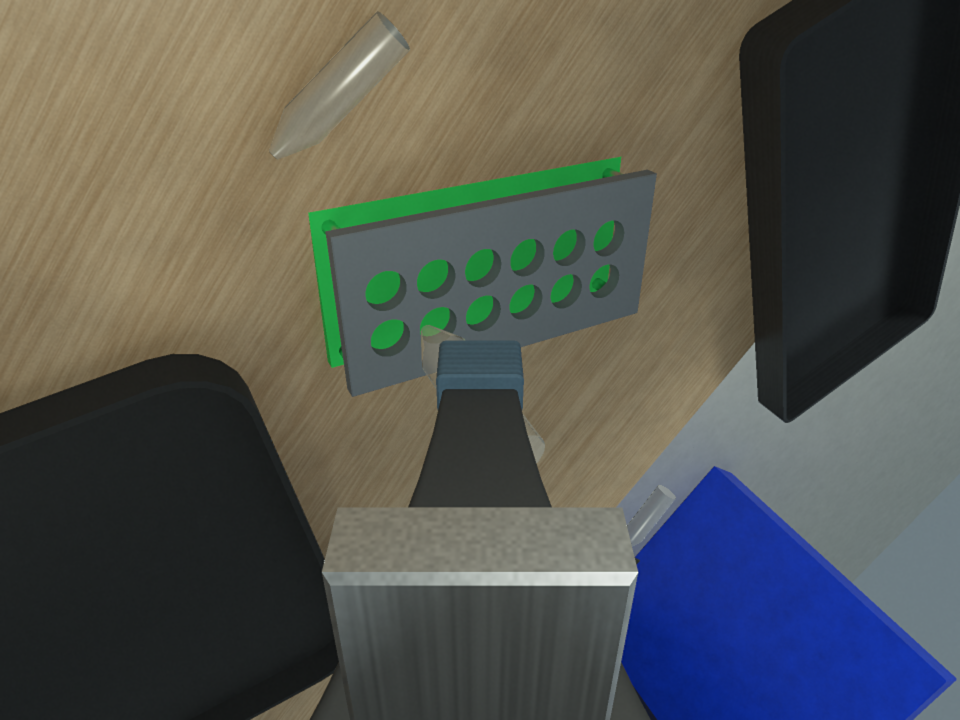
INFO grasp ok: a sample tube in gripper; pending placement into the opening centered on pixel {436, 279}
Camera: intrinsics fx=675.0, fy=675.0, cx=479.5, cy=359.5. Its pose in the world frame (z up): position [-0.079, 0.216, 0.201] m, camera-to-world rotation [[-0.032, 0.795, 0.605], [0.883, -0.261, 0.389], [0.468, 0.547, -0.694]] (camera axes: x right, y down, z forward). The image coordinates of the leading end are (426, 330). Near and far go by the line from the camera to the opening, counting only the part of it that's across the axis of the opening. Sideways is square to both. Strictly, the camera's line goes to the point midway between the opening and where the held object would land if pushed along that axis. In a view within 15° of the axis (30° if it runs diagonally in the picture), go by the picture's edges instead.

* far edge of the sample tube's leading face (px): (429, 333)
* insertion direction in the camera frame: [-0.47, -0.48, 0.74]
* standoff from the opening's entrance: 43 mm
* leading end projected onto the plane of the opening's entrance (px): (369, 268)

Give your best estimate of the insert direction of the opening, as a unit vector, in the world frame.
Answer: [0.08, 0.00, -1.00]

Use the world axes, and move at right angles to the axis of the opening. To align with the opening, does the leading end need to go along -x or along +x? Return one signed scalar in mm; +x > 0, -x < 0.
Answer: 9

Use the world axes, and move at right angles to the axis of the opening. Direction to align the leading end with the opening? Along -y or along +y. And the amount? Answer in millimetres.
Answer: 22 mm +y

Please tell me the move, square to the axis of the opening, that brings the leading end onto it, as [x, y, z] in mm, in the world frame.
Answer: [9.1, 22.3, 0.7]

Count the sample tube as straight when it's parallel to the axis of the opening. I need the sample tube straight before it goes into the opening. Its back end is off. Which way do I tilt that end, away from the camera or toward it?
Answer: Toward the camera.

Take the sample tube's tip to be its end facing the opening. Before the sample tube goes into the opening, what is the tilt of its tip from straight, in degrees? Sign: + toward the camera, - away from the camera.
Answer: +7°

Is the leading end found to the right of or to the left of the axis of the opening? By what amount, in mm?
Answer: 13 mm left

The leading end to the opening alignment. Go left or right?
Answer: right

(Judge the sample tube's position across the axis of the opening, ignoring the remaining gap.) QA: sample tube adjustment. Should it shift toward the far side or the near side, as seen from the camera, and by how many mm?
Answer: Far side, 21 mm
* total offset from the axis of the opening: 24 mm
